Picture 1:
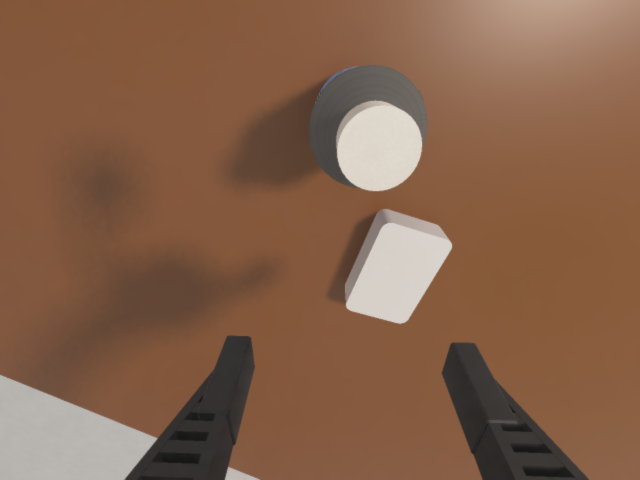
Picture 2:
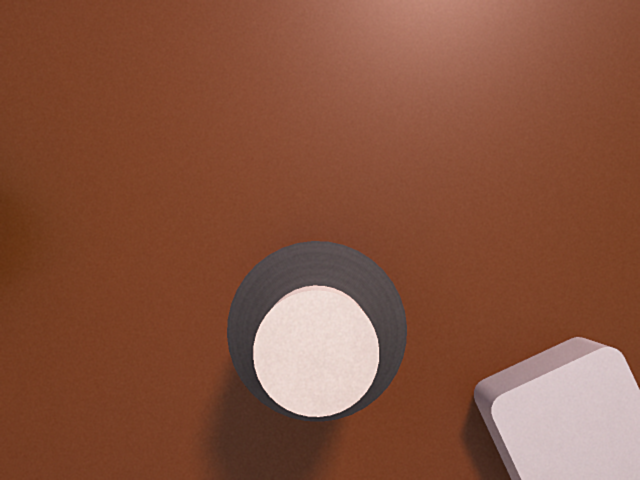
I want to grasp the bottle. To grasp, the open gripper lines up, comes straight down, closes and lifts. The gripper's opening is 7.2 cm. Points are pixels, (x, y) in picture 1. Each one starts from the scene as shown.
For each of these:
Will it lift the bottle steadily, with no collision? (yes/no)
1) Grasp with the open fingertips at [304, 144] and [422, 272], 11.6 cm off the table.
no
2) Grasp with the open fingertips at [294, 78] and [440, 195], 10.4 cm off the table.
yes
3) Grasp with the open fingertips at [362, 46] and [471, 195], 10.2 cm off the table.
no
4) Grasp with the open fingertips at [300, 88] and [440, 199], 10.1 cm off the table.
yes
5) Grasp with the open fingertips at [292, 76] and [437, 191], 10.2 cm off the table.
yes
